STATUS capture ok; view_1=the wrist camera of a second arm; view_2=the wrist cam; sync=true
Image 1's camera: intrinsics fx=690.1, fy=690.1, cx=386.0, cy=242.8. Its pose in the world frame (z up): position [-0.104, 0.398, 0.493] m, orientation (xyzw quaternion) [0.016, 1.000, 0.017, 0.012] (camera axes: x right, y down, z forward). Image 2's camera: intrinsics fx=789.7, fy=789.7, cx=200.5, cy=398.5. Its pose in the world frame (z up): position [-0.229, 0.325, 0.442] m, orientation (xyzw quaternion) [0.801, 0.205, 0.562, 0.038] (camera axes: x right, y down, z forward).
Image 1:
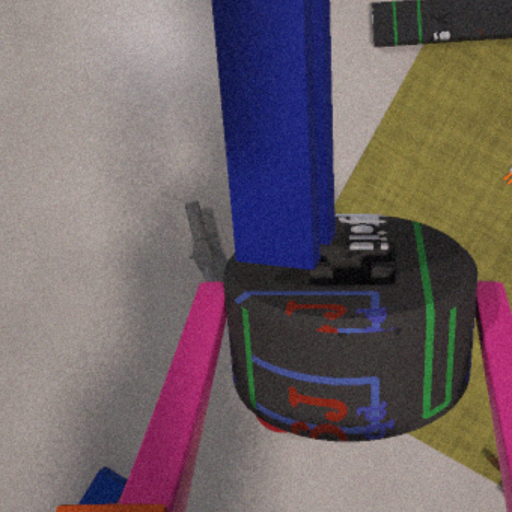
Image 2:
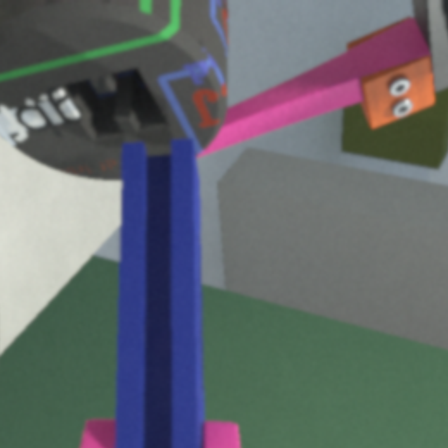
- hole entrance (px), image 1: (352, 264)
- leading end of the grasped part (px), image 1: (287, 247)
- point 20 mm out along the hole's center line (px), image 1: (351, 178)
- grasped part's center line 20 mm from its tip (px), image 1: (282, 155)
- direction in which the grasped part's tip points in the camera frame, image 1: [-0.01, 0.89, 0.45]
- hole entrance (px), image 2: (114, 107)
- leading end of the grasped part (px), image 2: (162, 163)
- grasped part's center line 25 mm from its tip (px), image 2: (162, 257)
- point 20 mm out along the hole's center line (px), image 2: (110, 182)
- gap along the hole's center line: 7.2 mm
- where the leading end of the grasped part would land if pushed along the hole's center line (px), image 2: (163, 137)
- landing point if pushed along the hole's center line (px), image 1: (289, 278)
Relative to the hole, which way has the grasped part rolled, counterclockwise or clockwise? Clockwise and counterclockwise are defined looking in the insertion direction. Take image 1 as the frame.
clockwise
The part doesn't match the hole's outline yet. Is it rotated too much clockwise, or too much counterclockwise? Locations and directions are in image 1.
It's rotated too much clockwise.
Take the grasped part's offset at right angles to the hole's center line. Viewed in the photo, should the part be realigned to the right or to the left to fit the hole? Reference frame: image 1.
Right
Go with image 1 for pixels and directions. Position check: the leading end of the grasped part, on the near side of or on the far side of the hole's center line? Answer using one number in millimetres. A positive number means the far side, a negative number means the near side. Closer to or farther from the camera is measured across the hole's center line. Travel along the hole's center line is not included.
-5.6
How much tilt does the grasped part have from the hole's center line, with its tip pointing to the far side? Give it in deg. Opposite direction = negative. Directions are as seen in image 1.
+2
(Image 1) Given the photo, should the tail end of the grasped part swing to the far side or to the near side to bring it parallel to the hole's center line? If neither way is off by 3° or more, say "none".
none
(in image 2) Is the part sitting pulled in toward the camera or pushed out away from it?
Pushed out away from the camera, 9.2 mm.
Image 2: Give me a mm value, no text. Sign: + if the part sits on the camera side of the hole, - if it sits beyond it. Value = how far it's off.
-9.2
